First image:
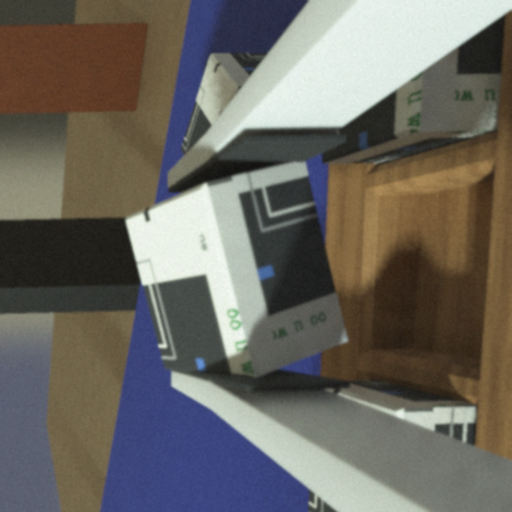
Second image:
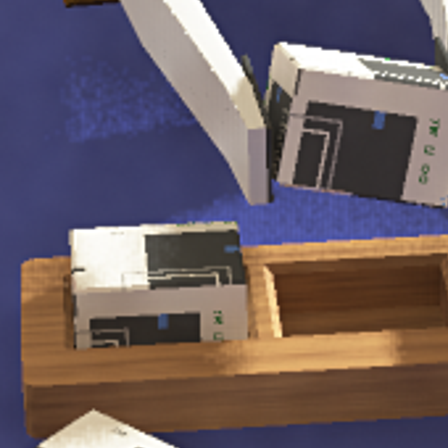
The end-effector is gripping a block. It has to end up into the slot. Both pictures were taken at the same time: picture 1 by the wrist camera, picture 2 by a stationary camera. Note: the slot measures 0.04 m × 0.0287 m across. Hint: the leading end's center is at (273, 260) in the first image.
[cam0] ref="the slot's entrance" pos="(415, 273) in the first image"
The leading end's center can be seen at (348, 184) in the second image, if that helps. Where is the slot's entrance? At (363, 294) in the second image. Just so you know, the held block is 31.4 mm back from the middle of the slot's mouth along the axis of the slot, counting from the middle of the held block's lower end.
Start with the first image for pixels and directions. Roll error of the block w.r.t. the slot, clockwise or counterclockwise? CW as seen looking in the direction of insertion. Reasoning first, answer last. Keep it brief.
Across its leading end, its midline runs from (254, 182) to (292, 336)
Matched to the slot, that would run from (259, 181) to (287, 336)
So it's rolled about 4° counterclockwise
Final answer: counterclockwise
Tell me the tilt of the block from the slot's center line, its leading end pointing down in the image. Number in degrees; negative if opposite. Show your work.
Leading end at (273, 260)
20 mm back along its center line: (206, 281)
If it were straight, that would be at (189, 262)
The difference has a component of 19.3 px down in the image
At about 4.37 px/mm, that's 19.3 / 4.37 = 4.4 mm
Its back end leans asin(4.4 / 20) = 13° that way, so its leading end points up in the image
Final answer: -13
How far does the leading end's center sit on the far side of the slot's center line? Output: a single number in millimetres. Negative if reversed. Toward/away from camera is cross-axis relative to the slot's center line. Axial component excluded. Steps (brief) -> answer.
The first image: leading end at (273, 260), slot at (415, 273)
The second image: leading end at (348, 184), slot at (363, 294)
Let g be the gap along the axis, d the offset away from the first image's camera, and s the offset downward in the first image
s ≈ -3.7 mm
In the first image it looks 25.6 mm out along the axis: 0.75 g + 0.66 d + 0.01 s = 25.6
In the second image it looks 24.8 mm out along the axis: 0.85 g - 0.53 d + 0.05 s = 24.8
Solving: g = 31.4 mm, d = 3.2 mm
Final answer: 3.2
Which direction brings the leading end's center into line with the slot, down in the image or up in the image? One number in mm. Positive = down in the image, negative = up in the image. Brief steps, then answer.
Leading end at (273, 260), slot at (415, 273)
Gap along the axis ≈ 31.4 mm
Pushed straight in, it lands at (404, 257)
Its miss has a component of 16.0 px up in the image
Scale that way ≈ 4.31 px/mm
Offset = 16.0 / 4.31 = 3.7 mm
Final answer: 3.7
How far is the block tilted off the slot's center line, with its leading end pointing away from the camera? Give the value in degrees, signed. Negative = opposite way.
18
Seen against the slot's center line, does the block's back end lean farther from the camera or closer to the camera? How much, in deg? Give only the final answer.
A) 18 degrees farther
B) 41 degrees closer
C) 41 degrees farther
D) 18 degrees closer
D
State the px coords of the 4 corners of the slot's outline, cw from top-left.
(371, 195), (484, 170), (470, 369), (363, 350)
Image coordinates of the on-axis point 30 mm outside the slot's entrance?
(287, 276)
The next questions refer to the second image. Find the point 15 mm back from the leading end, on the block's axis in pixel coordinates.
(361, 119)
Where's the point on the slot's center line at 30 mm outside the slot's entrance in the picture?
(363, 181)
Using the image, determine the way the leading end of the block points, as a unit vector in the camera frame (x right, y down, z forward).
[-0.17, 0.96, 0.23]
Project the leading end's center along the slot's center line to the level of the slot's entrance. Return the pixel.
(348, 302)
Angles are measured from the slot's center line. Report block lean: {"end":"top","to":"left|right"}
{"end":"top","to":"right"}
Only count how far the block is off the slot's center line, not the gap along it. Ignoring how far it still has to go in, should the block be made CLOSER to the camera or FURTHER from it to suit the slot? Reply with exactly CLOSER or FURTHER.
FURTHER
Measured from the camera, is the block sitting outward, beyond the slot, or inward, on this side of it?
Inward
